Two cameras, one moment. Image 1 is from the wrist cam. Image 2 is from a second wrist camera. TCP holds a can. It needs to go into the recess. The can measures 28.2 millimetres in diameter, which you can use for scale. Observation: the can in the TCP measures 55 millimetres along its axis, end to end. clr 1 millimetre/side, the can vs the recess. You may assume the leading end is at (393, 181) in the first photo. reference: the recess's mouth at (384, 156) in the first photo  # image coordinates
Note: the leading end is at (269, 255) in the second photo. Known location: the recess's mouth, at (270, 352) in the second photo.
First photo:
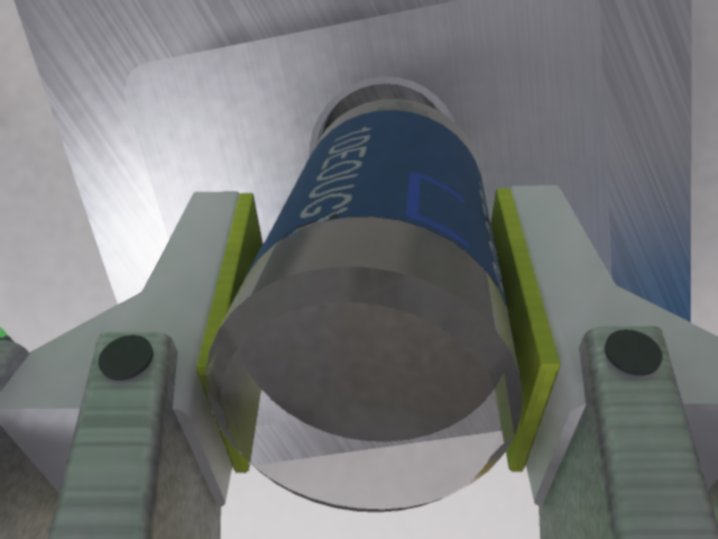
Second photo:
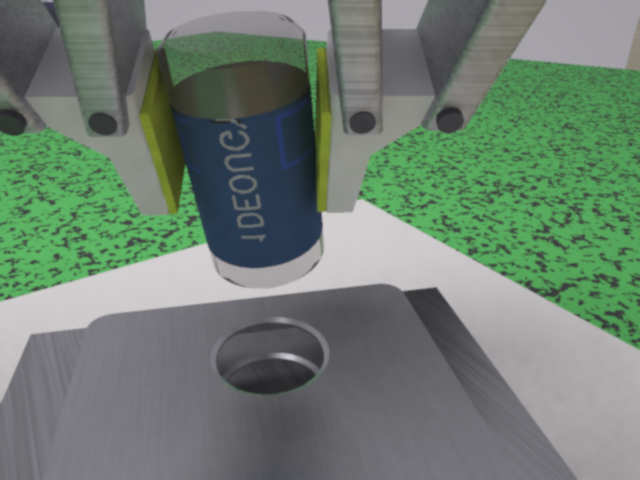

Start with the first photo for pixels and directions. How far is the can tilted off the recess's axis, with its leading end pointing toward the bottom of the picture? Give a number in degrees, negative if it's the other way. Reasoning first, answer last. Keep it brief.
Leading end at (393, 181)
50 mm back along its center line: (363, 379)
If it were straight, that would be at (412, 293)
The difference has a component of 91.5 px toward the bottom of the picture
At about 10.0 px/mm, that's 91.5 / 10.0 = 9.2 mm
Its back end leans asin(9.2 / 50) = 11° that way, so its leading end points toward the top of the picture
Answer: -11

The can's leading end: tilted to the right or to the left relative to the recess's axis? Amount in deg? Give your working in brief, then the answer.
Leading end at (393, 181)
50 mm back along its center line: (363, 379)
If it were straight, that would be at (412, 293)
The difference has a component of 46.2 px to the left
At about 11.07 px/mm, that's 46.2 / 11.07 = 4.2 mm
Its back end leans asin(4.2 / 50) = 5° that way, so its leading end points to the right
Answer: Right, 5°

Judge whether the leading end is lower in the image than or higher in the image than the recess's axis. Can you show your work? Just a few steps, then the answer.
Leading end at (393, 181), recess at (384, 156)
Gap along the axis ≈ 30.8 mm
Pushed straight in, it lands at (389, 153)
Its miss has a component of 3.3 px toward the top of the picture
Scale that way ≈ 4.67 px/mm
Offset = 3.3 / 4.67 = 0.7 mm
Answer: Higher

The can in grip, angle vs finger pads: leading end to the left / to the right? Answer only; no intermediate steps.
Right

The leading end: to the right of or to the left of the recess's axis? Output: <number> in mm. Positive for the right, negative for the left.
0.9

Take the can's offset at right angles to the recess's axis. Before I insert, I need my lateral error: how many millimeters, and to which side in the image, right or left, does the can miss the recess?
0.9 mm, right
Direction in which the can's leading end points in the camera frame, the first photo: [0.11, -0.50, 0.86]
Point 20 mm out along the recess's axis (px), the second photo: (267, 292)
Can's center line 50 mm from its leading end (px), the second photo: (234, 58)
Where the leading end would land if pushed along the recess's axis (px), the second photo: (273, 350)

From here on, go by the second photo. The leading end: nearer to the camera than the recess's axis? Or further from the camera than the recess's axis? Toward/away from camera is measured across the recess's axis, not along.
Further

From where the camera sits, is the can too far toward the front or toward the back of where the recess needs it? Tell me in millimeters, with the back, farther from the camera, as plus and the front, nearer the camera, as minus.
+0.6 mm
